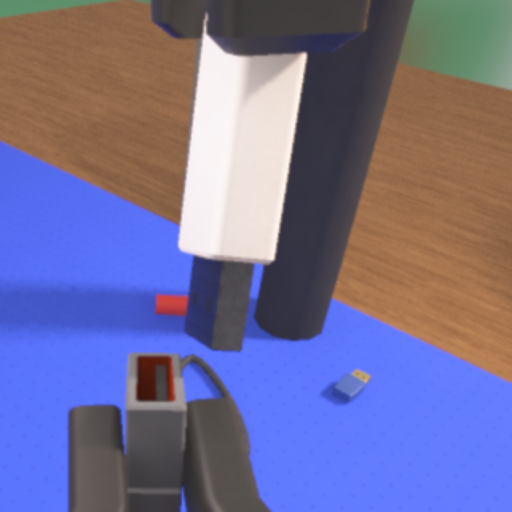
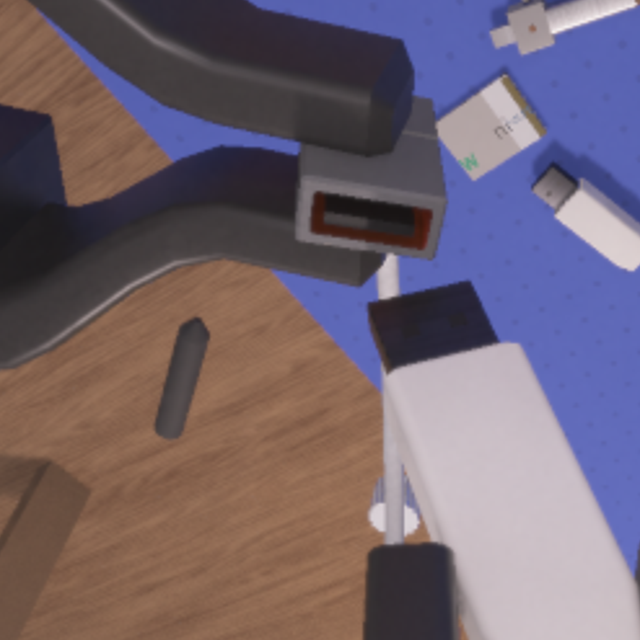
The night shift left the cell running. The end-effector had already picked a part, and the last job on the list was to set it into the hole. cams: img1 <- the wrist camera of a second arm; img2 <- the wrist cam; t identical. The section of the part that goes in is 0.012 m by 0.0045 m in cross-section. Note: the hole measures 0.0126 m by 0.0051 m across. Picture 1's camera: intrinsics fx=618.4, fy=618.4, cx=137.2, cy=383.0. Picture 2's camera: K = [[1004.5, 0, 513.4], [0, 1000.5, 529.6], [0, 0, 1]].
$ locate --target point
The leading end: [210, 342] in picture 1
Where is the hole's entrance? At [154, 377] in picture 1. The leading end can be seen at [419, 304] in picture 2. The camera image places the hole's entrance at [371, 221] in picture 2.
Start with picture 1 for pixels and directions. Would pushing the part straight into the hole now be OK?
No. Swing the part's tail end 4.5° left and 15.4° closer to the camera, pivoting on its leading end. Roll it 14.1° clockwise, as seen from its tail end. Move the part 7.5 mm left and 7.1 mm closer to the camera. Then push it straight in.
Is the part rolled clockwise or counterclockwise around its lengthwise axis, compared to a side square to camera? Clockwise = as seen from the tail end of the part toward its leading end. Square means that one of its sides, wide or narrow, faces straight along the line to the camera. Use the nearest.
Counterclockwise
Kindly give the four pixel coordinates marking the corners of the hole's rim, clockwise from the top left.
[136, 355], [171, 355], [175, 402], [135, 401]
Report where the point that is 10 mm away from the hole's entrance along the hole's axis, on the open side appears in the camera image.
[156, 309]
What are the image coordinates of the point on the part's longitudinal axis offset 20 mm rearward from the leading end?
[231, 196]
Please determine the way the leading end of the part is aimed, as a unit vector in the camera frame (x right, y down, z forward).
[-0.10, 0.96, 0.26]
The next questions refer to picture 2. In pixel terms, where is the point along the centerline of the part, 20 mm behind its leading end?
[476, 438]
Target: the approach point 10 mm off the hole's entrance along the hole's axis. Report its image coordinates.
[373, 275]
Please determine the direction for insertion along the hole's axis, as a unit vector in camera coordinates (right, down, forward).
[-0.12, -0.74, 0.66]
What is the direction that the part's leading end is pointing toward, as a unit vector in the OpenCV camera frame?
[-0.34, -0.80, 0.49]
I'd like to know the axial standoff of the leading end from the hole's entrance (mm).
2.1
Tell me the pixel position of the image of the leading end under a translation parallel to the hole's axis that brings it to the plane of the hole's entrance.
[418, 292]
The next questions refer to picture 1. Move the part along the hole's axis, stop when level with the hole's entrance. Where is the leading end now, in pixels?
[209, 355]
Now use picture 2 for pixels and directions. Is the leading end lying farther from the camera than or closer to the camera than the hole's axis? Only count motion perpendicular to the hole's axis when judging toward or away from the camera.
Farther
